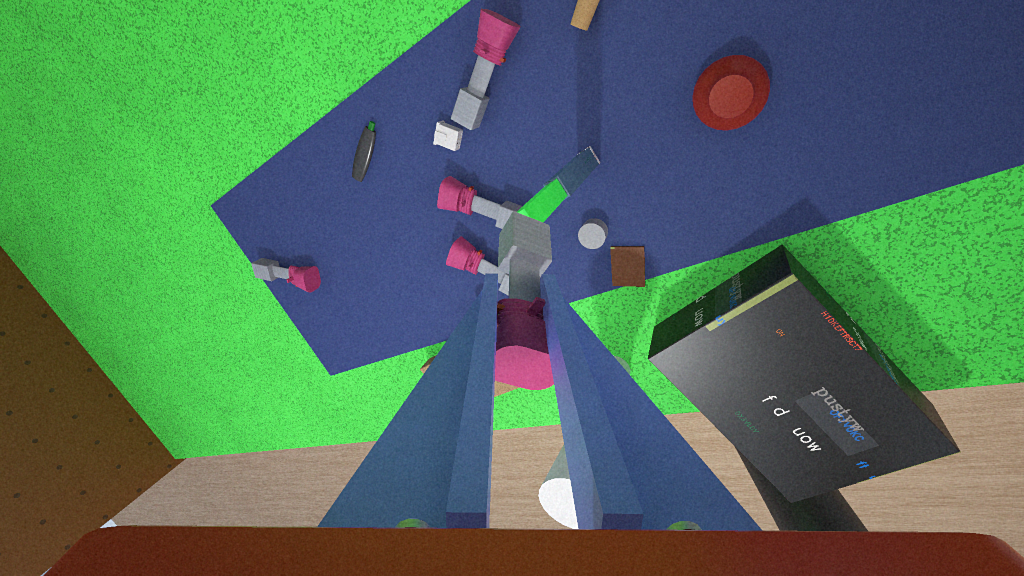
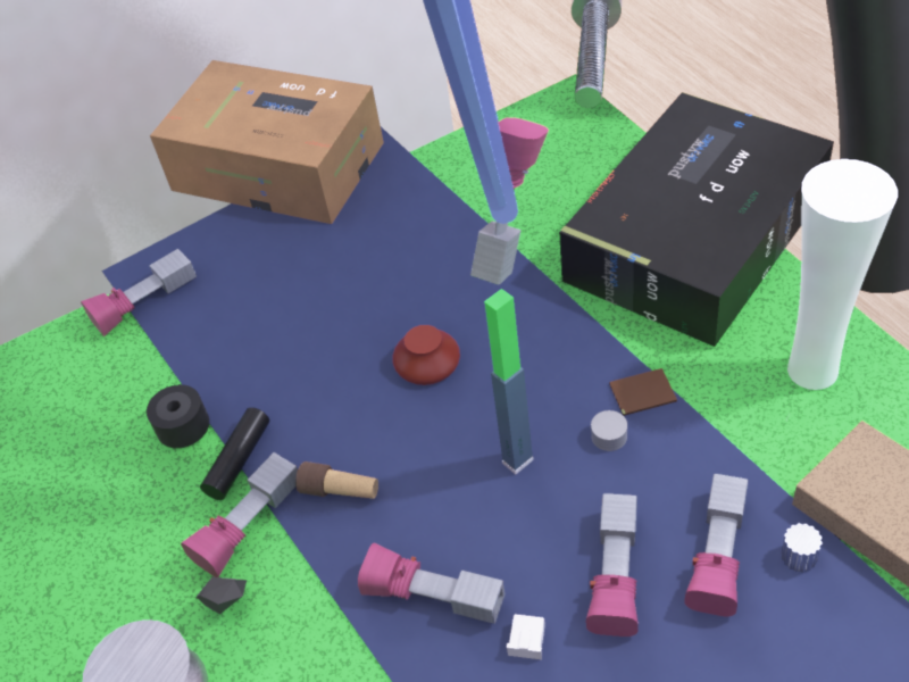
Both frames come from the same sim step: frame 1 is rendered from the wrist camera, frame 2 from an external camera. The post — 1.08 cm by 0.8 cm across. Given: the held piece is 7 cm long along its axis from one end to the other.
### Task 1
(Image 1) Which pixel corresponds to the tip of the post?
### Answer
(523, 223)
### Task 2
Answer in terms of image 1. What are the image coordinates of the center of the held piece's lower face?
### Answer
(524, 230)
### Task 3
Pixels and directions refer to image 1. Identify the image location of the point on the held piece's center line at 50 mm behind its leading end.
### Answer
(525, 320)
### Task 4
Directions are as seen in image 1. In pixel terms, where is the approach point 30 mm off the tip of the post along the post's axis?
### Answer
(498, 248)
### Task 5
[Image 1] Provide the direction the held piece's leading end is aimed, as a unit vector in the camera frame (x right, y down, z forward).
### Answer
[0.02, -0.72, 0.70]
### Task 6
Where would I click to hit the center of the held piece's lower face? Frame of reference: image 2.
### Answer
(491, 274)
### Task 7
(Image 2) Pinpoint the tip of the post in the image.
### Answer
(498, 299)
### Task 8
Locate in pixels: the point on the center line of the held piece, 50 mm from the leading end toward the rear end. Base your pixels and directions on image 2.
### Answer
(512, 171)
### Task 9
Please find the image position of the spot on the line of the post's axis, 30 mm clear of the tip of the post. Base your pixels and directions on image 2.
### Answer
(493, 254)
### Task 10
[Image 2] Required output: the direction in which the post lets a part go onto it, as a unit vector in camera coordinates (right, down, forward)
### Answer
[0.11, 0.65, 0.76]
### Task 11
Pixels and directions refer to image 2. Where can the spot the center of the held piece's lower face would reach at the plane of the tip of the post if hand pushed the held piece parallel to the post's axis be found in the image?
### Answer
(493, 292)
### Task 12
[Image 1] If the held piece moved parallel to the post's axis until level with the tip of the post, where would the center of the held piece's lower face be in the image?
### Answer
(533, 220)
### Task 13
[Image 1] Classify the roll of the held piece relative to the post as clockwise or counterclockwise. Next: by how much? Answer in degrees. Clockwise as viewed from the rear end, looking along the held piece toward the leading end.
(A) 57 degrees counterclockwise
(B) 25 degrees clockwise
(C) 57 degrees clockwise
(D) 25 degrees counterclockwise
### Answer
D
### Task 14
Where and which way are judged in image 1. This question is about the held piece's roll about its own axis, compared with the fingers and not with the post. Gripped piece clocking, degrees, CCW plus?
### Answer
-24°
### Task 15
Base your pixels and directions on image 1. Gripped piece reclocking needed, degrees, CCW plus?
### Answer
+24°
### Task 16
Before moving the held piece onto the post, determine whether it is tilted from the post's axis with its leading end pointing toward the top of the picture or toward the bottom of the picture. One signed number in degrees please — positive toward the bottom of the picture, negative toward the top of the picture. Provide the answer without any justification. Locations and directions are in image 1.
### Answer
-17
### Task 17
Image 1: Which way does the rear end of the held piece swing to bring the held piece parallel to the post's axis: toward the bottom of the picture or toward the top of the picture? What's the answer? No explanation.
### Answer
up
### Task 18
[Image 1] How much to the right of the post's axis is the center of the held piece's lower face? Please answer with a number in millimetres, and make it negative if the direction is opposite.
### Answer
4.6
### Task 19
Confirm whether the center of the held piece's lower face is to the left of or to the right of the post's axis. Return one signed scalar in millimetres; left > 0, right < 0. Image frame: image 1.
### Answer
-4.6
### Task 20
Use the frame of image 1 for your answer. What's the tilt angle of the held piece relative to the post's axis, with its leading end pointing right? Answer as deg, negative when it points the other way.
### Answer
-19
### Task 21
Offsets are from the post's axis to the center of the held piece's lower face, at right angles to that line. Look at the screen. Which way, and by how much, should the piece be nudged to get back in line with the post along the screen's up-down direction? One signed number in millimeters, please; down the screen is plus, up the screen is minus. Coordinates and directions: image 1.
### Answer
+2.0 mm
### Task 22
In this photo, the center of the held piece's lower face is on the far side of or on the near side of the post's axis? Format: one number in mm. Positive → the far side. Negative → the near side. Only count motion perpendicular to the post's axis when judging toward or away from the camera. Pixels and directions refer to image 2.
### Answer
4.6
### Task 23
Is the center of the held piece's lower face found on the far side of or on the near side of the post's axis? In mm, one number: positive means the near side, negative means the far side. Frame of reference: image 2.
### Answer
-4.6
